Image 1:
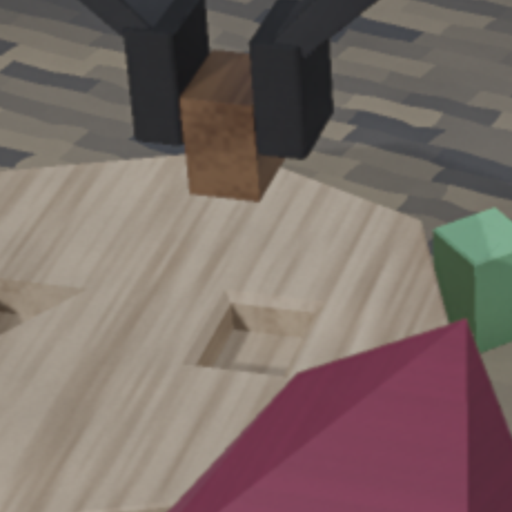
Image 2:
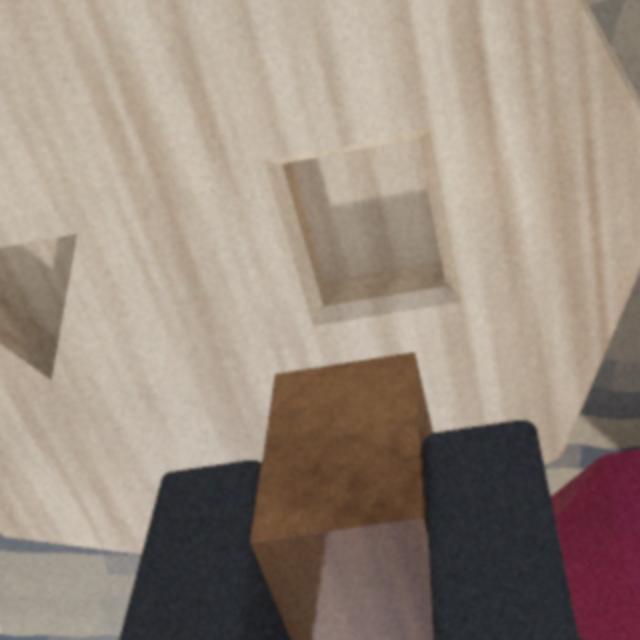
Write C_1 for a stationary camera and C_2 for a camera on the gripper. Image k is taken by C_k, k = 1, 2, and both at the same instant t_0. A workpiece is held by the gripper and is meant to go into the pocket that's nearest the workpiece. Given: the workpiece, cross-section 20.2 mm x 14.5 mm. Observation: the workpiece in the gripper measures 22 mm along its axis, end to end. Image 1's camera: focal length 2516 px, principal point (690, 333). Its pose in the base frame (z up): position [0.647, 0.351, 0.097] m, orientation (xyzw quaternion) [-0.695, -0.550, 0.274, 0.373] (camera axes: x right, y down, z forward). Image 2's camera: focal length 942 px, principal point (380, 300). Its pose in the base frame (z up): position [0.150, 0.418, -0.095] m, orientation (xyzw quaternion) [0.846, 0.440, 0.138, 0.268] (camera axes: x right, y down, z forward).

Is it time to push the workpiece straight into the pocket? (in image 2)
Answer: Yes. It's lined up and straight, so push it straight in.
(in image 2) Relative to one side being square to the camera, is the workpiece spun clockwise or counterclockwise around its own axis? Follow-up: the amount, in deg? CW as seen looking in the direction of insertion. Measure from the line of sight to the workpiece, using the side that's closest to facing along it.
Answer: counterclockwise, 13°
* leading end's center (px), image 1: (240, 172)
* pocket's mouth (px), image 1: (255, 332)
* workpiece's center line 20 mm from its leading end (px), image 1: (233, 85)
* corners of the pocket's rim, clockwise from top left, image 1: (230, 295), (315, 305), (281, 370), (193, 359)
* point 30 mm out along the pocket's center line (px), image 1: (245, 211)
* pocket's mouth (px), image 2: (367, 234)
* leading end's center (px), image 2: (364, 434)
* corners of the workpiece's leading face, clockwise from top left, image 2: (274, 373), (415, 351), (446, 490), (320, 508)
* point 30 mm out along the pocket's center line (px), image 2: (364, 369)
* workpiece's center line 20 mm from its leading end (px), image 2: (362, 588)
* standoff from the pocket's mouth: 4.0 cm
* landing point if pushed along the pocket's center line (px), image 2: (369, 240)
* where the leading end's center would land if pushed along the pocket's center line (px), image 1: (254, 334)
